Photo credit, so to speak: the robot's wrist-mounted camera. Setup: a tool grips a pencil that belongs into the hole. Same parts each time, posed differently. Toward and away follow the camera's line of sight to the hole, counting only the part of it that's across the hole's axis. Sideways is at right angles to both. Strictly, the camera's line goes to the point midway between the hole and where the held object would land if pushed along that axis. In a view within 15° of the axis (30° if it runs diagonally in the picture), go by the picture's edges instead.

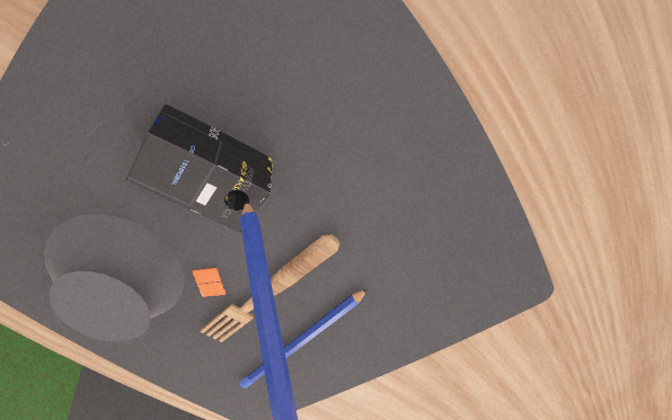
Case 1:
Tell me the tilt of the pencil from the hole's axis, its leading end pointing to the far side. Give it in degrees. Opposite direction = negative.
-6.3
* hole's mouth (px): [236, 200]

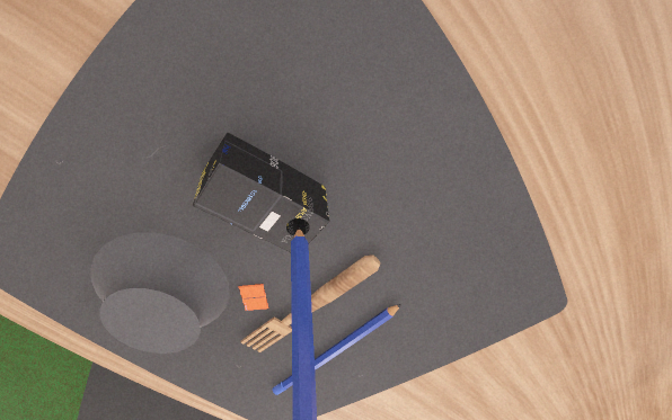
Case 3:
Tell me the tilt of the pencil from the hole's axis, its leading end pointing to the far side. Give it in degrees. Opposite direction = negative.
0.0
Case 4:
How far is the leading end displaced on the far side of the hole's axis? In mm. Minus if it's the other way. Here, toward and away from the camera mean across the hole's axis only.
-1.4
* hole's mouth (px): [297, 227]

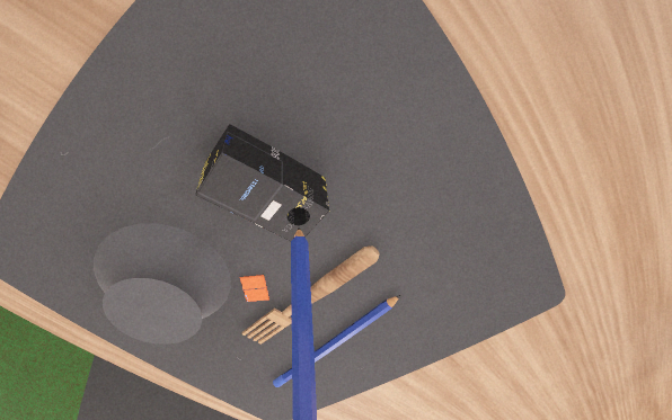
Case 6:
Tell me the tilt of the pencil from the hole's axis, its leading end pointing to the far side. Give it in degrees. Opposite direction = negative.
0.0
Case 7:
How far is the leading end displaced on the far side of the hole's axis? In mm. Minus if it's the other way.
0.0
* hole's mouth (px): [298, 216]

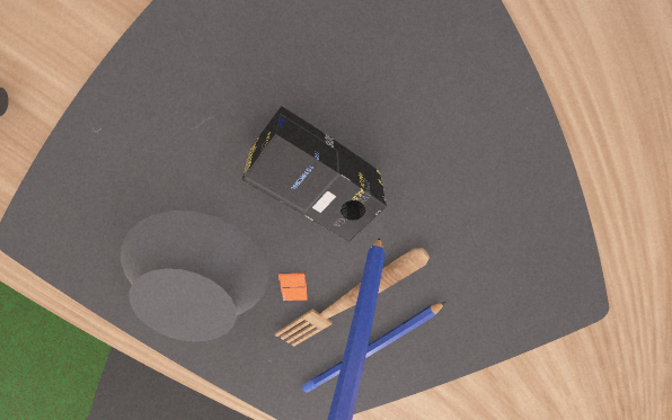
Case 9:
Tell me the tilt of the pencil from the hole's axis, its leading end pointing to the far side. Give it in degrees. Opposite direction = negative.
3.4
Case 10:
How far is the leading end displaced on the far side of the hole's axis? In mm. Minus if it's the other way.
17.7
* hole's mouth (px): [353, 210]

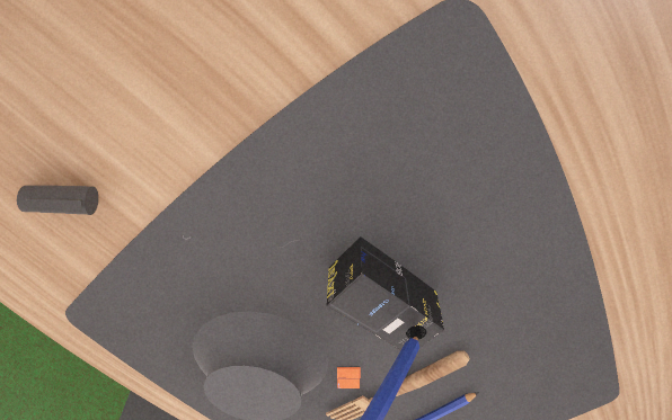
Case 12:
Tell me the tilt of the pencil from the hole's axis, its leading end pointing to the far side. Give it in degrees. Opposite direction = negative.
25.8
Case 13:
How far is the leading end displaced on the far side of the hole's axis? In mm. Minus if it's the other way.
2.8
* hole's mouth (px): [416, 332]

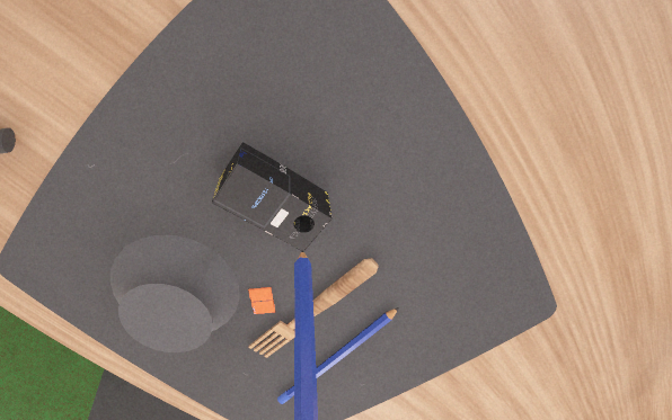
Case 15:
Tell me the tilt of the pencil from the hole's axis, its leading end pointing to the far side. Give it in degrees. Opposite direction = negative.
0.1
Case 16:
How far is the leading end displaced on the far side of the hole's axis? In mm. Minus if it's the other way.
-0.2
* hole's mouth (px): [304, 224]

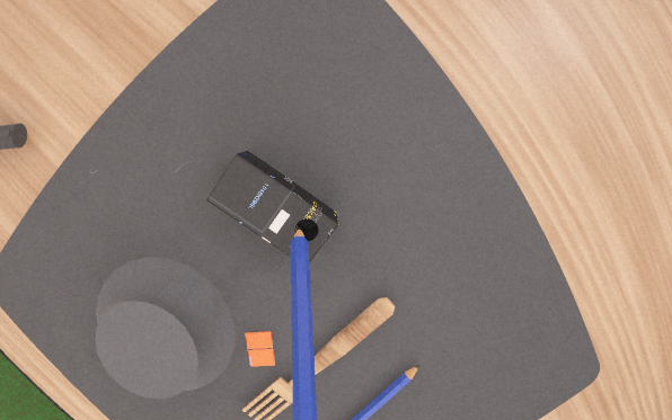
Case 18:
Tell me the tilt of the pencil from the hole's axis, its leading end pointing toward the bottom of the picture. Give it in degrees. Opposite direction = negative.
-25.6
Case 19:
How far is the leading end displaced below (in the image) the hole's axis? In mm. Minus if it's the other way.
-1.3
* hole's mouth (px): [306, 230]

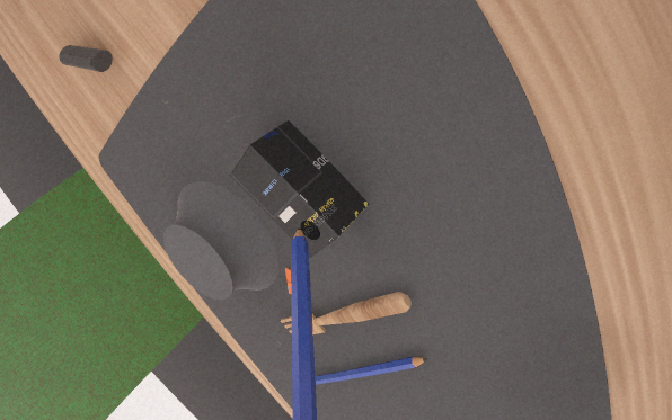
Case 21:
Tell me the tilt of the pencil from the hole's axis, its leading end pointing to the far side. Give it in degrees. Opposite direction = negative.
21.7
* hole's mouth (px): [310, 230]
